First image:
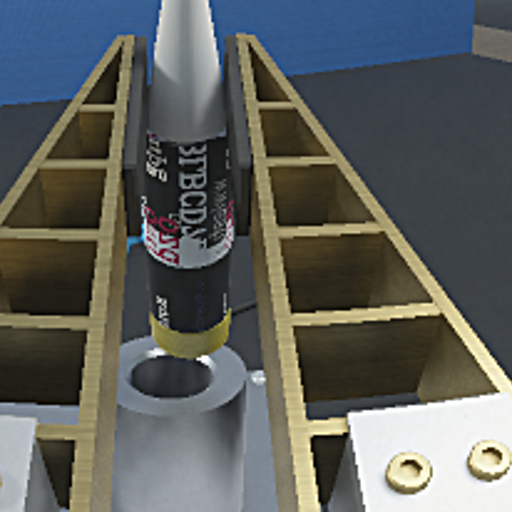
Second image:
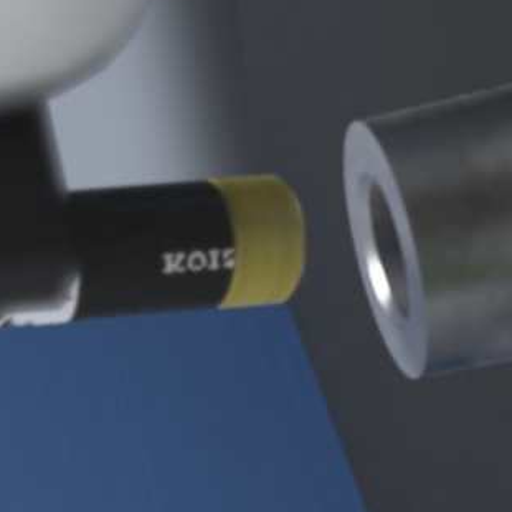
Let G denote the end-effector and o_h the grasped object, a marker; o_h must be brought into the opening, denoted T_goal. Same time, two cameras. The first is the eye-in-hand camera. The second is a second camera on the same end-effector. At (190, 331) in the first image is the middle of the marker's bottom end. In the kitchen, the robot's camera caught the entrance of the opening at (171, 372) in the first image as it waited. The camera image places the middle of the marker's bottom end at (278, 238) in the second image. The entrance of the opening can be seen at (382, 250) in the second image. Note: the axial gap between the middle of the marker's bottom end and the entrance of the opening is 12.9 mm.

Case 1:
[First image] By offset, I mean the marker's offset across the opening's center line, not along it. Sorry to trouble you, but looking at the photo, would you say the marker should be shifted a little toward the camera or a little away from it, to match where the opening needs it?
away

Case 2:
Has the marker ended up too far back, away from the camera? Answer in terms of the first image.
No

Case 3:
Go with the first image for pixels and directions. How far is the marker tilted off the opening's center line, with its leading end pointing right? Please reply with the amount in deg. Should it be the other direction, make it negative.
+1

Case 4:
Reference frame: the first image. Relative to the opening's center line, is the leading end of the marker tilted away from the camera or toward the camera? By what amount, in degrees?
away, 19 degrees

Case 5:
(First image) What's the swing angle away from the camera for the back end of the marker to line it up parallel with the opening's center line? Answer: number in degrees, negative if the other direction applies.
+19

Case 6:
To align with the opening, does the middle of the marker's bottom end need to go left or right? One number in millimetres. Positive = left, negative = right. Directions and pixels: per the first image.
+4.7
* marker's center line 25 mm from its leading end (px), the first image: (188, 260)
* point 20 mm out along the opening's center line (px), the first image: (169, 304)
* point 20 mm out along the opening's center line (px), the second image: (235, 281)
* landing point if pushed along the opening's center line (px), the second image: (373, 217)
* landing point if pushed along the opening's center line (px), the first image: (190, 374)

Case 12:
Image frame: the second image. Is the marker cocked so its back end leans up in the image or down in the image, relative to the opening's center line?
up

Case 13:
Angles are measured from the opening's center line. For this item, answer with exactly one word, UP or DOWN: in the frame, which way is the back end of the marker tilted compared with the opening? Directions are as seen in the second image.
UP

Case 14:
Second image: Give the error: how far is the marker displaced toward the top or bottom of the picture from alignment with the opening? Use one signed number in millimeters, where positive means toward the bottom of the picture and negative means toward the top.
-4.7 mm
